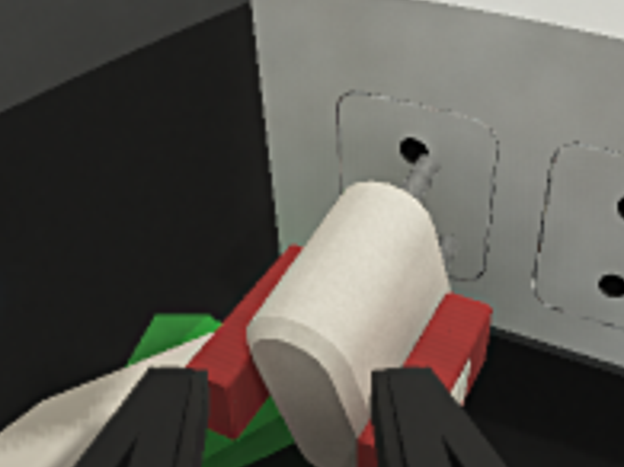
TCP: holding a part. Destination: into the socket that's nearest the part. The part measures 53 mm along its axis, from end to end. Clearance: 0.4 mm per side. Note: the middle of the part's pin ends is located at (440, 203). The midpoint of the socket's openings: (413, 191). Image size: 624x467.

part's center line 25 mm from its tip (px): (388, 293)
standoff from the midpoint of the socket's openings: 2 mm
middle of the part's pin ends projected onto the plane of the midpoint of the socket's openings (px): (444, 196)

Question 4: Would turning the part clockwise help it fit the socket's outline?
Yes.

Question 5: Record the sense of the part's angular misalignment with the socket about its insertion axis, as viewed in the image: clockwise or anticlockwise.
anticlockwise

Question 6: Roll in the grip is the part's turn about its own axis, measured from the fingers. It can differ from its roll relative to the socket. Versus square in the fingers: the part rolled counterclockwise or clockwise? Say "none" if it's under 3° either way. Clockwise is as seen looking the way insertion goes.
counterclockwise

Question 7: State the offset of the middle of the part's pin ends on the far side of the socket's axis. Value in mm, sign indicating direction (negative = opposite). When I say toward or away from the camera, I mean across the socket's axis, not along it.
-3

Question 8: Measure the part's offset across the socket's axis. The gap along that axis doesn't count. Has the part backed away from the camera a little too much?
No

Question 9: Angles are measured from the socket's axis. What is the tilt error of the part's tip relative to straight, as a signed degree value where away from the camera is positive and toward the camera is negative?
-3°

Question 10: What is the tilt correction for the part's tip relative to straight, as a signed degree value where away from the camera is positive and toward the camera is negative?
+3°
